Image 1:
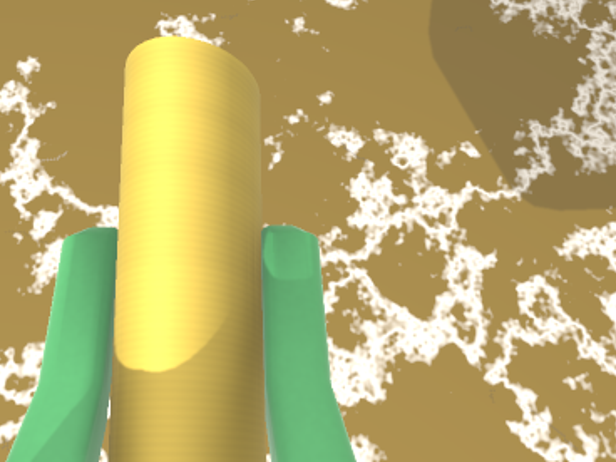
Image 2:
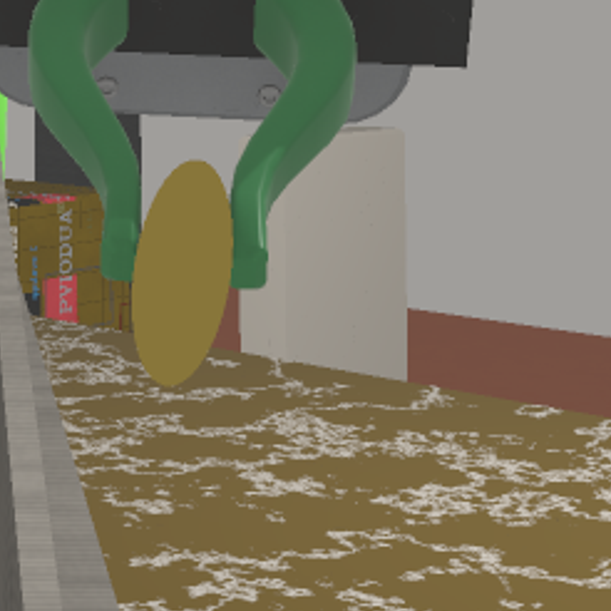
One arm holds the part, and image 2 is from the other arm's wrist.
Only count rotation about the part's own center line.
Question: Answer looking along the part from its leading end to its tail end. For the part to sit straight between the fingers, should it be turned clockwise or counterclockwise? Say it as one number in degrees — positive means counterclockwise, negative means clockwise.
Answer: 7
